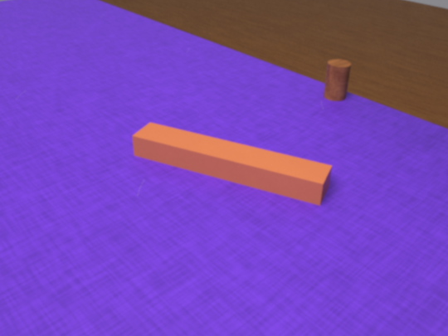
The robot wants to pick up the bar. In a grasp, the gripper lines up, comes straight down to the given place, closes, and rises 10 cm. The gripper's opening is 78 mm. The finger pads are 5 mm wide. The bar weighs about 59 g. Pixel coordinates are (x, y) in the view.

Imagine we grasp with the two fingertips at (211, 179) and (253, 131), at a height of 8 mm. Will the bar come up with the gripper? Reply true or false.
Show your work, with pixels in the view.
Way in: clear.
The fingers overlap it by 10 mm from their tips.
Width at the pads: 24 mm
Once gripped, the pads press on it head-on.
Weight: about 59 g
Center of mass: (227, 160), 0 mm horizontally from the middle of where it's gripped
The pads can hold that.
Answer: true
